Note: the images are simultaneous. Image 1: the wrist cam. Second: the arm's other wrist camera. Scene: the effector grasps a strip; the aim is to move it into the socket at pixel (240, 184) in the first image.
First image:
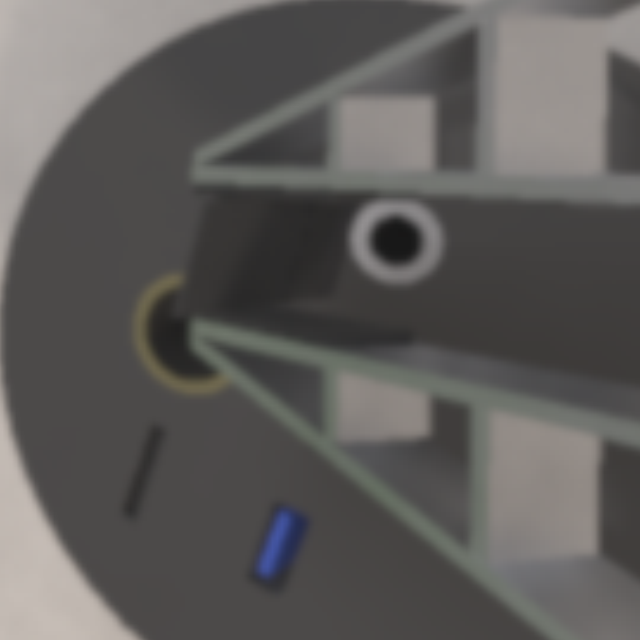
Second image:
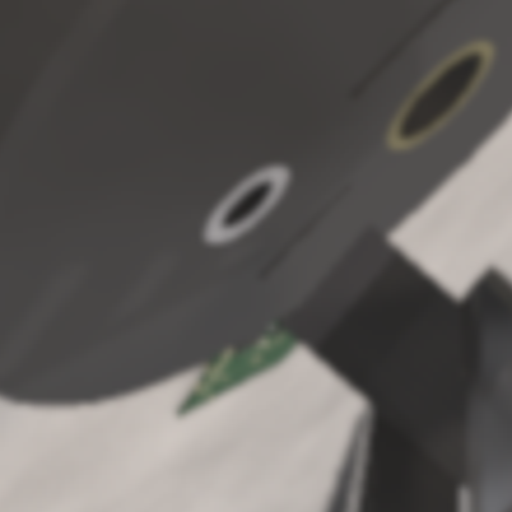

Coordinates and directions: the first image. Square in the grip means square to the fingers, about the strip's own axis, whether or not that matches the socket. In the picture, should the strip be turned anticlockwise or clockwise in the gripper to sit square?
anticlockwise

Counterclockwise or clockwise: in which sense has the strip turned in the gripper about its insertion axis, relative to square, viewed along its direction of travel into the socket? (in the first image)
Clockwise

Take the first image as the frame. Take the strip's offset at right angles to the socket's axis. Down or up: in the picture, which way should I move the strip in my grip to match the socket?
up

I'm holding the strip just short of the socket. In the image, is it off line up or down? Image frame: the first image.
down

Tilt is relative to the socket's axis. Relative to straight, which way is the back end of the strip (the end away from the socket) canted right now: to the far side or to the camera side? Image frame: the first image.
Far side

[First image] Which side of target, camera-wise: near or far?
Near.

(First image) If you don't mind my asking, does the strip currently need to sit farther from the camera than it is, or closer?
farther
